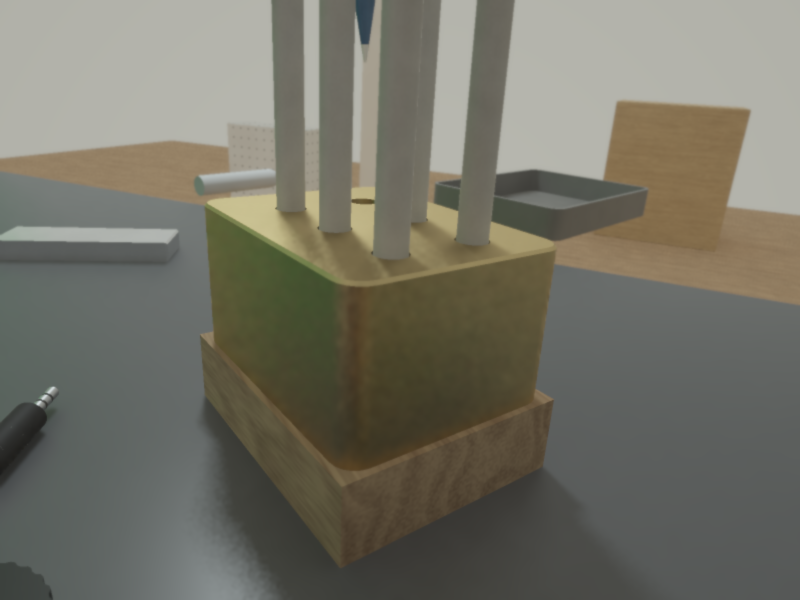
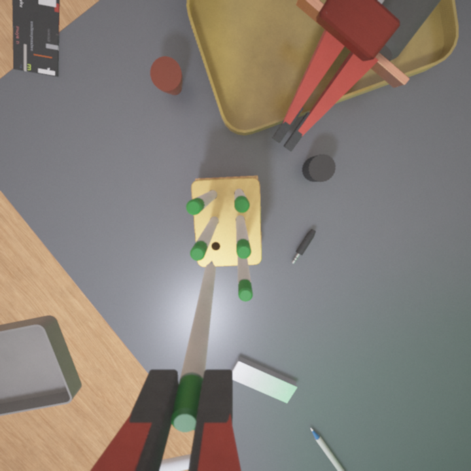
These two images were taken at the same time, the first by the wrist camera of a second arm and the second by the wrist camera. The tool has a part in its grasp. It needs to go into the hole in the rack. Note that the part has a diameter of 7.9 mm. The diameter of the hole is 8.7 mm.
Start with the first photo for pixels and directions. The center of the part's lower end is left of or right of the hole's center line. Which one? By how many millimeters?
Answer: 0.7 mm left
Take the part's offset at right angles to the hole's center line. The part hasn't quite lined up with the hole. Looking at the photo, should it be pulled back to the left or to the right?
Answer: It should be pulled back to the right.
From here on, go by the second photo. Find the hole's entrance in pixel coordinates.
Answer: (215, 246)
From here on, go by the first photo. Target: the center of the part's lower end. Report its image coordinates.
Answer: (365, 62)
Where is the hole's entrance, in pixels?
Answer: (363, 201)
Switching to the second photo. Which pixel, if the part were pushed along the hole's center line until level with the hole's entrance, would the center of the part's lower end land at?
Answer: (215, 248)
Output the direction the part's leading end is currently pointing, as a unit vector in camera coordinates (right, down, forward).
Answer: [-0.04, -0.21, 0.98]
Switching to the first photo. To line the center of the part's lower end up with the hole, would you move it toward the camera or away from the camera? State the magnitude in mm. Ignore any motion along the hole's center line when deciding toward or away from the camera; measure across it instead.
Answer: 1.9 mm toward
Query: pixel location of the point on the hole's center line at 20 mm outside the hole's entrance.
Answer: (365, 132)
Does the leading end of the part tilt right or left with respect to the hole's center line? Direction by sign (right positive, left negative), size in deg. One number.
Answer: +2
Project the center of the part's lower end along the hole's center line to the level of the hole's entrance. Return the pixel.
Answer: (361, 200)
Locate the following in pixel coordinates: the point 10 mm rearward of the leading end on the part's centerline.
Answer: (364, 22)
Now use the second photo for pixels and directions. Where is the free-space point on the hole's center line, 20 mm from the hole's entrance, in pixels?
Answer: (214, 252)
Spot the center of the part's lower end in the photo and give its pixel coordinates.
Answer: (211, 260)
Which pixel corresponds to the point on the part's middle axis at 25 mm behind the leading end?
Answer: (210, 271)
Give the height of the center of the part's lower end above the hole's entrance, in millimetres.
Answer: 38.7
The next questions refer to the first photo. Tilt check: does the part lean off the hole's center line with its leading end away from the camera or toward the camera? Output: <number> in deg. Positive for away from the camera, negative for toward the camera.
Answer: +1
